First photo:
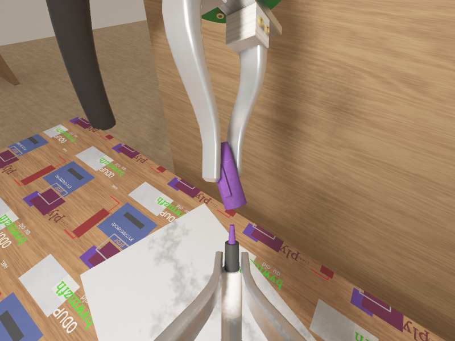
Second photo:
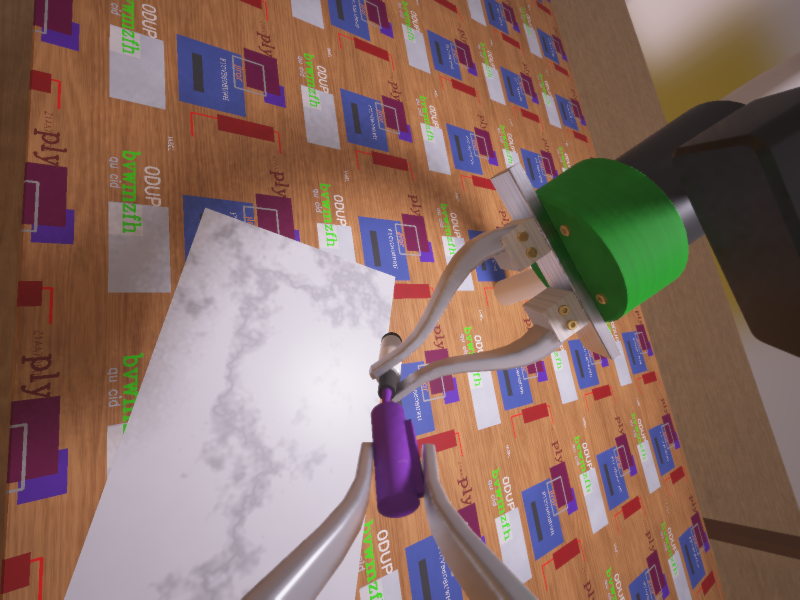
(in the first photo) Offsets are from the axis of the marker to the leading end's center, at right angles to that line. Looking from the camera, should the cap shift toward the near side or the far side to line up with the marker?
Far side
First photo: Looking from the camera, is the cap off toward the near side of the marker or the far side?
Near side
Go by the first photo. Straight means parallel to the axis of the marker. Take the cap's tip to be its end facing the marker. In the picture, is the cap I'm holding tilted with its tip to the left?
No
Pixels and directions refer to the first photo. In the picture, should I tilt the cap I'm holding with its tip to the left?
Yes
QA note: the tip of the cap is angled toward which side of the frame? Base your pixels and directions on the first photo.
Right
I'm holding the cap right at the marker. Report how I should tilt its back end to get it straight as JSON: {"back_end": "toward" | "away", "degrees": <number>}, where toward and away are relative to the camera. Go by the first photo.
{"back_end": "toward", "degrees": 1.7}
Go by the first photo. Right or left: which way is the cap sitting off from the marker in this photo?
right
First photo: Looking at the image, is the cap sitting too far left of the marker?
No
